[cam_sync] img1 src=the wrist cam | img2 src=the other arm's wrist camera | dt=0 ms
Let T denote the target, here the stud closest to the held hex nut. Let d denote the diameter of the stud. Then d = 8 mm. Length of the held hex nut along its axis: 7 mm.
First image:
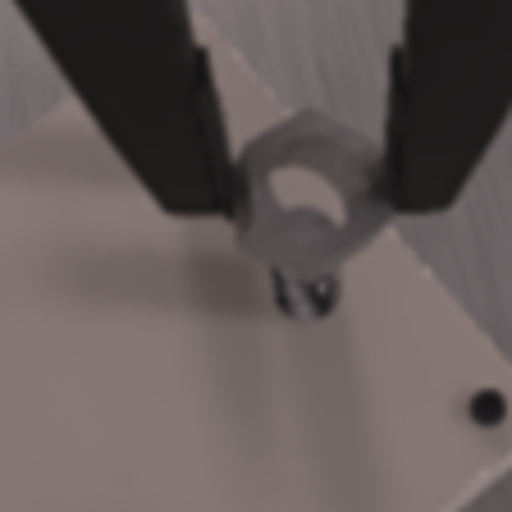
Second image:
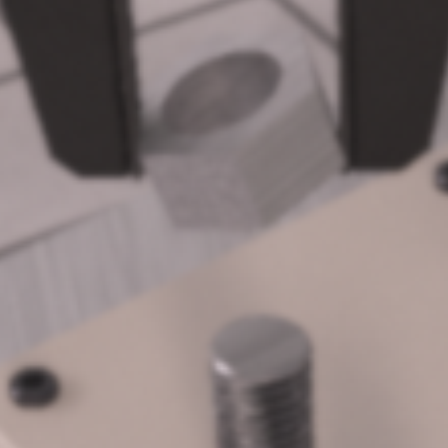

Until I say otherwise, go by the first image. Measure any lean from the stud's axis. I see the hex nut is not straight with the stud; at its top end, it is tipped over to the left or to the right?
It is tipped to the right.
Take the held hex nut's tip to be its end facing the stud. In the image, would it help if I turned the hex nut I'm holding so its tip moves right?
Yes
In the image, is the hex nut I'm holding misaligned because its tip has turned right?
No
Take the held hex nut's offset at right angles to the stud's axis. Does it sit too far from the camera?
No.
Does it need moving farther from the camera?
Yes.
